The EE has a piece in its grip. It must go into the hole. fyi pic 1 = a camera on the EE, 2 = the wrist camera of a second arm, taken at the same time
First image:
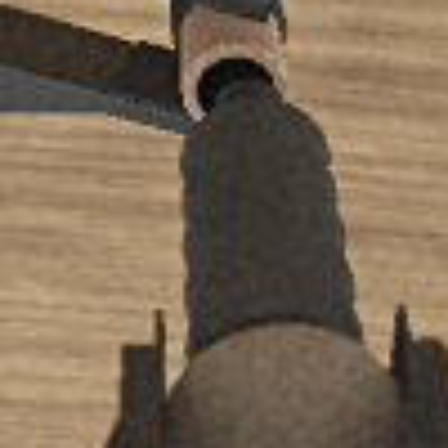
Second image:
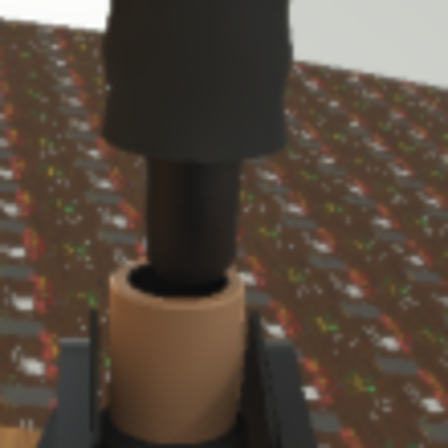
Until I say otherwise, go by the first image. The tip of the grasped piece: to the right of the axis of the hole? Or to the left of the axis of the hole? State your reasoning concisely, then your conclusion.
Tip at [248, 102], hole at [235, 91]
Gap along the axis ≈ 0.2 mm
Pushed straight in, it lands at [248, 102]
Its miss has a component of 12.0 px right
Scale that way ≈ 6.69 px/mm
Offset = 12.0 / 6.69 = 1.8 mm
Answer: Right
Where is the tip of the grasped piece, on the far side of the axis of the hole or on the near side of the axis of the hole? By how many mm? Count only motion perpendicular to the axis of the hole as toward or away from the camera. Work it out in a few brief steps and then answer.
The first image: tip at [248, 102], hole at [235, 91]
The second image: tip at [189, 270], hole at [178, 279]
Let g be the gap along the axis, d the offset away from the first image's camera, and s the offset to the right in the first image
s ≈ 1.8 mm
In the first image it looks 1.9 mm out along the axis: 0.5 g + 0.86 d - 0.01 s = 1.9
In the second image it looks 1.1 mm out along the axis: 0.92 g + 0.15 d + 0.35 s = 1.1
Solving: g = 0.2 mm, d = 2.1 mm
Answer: 2.1 mm to the far side
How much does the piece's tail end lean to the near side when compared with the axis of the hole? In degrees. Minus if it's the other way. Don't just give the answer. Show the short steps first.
Tip at [248, 102]
50 mm back along its center line: [271, 315]
If it were straight, that would be at [271, 315]
The difference has a component of 0.0 px to the near side
At about 6.38 px/mm, that's 0.0 / 6.38 = 0.0 mm
Its tail end leans asin(0.0 / 50) = 0° that way
Answer: 0
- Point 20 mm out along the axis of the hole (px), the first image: [242, 163]
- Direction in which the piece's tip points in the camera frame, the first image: [-0.01, -0.69, 0.72]
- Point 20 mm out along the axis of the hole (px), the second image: [183, 112]
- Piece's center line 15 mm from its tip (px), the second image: [194, 148]
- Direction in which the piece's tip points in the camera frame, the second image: [0.00, 0.87, 0.49]
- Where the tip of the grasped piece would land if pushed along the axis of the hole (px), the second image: [189, 271]
